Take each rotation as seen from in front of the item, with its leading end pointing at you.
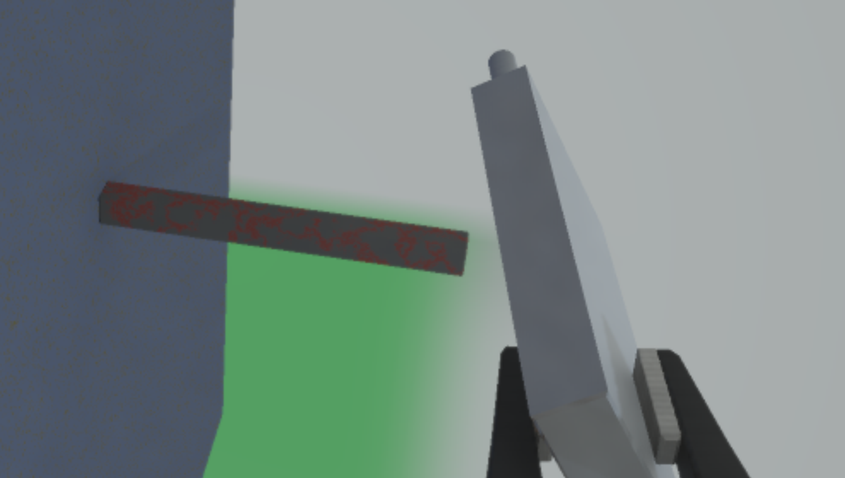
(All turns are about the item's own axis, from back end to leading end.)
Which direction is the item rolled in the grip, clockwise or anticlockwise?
Clockwise
